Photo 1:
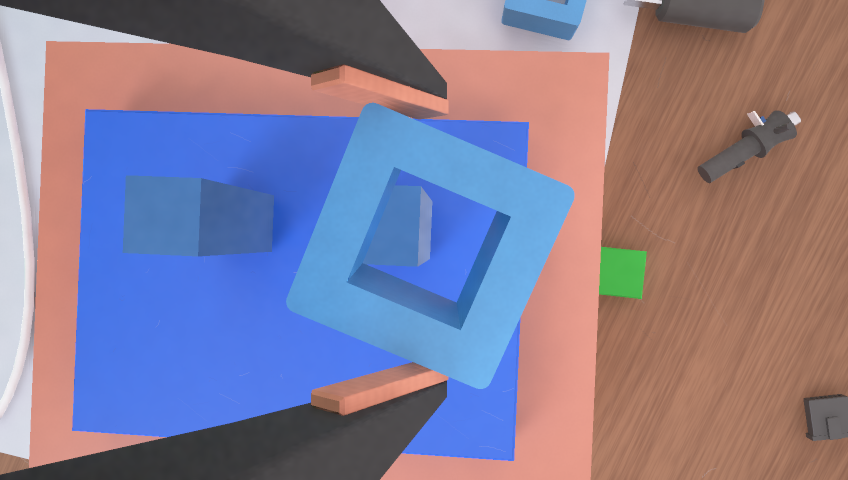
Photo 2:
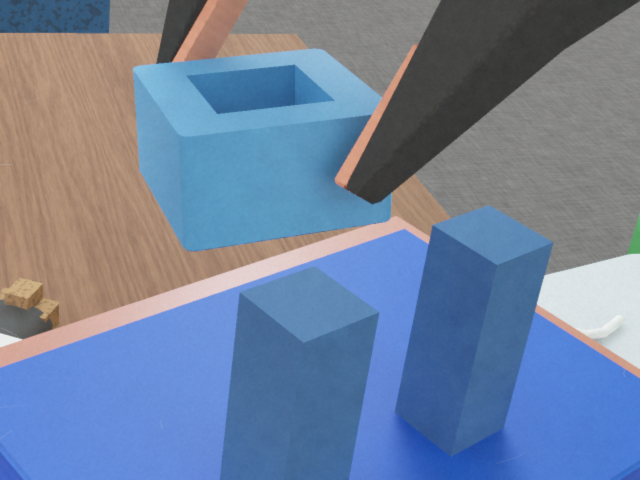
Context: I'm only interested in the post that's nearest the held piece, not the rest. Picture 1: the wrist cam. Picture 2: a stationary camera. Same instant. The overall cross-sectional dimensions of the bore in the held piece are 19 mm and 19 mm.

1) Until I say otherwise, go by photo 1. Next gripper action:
Swing the held piece's rear end 2° left and 7° toward the top of the picture, pivoting on its leading end. Twist it 21° counterclockwise, as seen from its rear end. Shift the held piece 13 mm left and 3 mm toward the top of the picture. Then slide it straight on.
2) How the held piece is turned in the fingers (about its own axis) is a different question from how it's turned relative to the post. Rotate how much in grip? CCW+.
+23°
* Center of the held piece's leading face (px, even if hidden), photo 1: (429, 236)
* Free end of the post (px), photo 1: (379, 224)
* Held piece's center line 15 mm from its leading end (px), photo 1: (428, 246)
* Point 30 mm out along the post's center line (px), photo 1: (354, 220)
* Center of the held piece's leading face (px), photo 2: (259, 194)
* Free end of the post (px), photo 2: (309, 302)
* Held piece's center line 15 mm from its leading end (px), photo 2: (258, 109)
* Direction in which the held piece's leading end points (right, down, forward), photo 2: [-0.01, 0.89, 0.45]
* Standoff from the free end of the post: 25 mm
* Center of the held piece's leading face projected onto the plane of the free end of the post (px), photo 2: (246, 316)
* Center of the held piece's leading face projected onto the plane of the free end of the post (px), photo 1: (435, 236)
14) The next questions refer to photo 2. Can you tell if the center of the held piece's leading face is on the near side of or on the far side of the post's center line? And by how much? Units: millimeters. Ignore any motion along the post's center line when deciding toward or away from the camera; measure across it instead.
Near side, 7 mm
